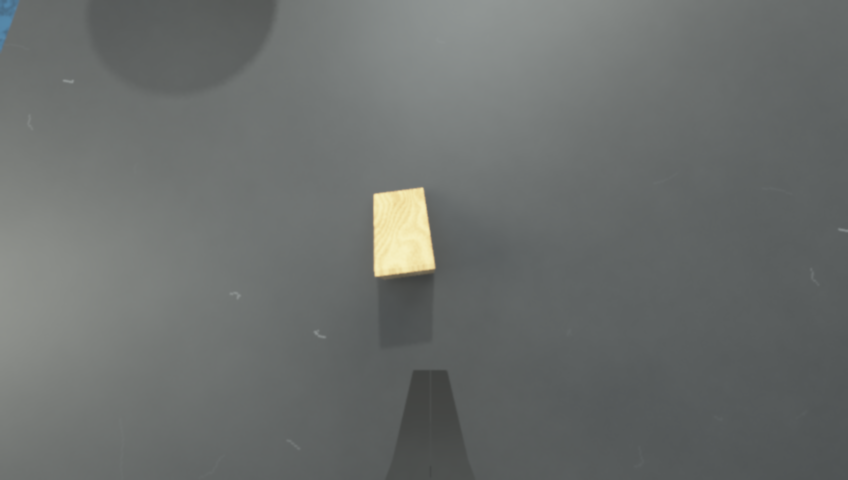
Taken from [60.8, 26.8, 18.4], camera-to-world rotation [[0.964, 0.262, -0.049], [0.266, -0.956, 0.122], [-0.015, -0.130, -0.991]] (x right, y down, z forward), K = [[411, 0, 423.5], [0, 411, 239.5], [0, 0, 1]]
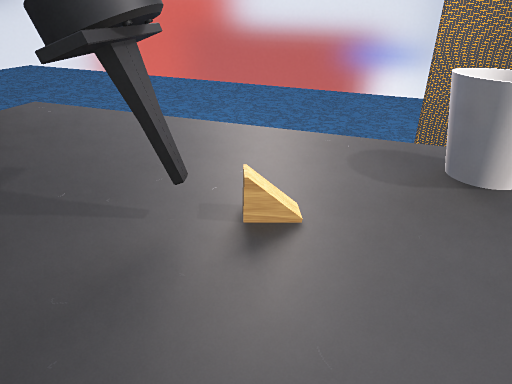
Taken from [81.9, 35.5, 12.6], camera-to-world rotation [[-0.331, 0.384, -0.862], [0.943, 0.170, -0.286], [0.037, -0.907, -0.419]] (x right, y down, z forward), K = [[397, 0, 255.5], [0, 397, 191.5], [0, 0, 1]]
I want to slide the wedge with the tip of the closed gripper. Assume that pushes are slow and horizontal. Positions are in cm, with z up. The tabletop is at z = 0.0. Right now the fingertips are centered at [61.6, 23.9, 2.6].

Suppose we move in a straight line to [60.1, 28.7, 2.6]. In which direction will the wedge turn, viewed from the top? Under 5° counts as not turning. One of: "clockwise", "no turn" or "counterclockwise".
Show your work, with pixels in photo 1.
The push goes from [430, 376] to [425, 241].
In photo 1, it goes mostly up.
The center of mass is at [403, 242]. Projected to the push's height, it's at [401, 237].
The push's line passes right of the center of mass.
Pushing up, right of the center of mass, turns it counterclockwise.
Answer: counterclockwise

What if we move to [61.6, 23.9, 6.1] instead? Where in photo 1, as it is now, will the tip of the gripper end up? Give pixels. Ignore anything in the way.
[430, 400]
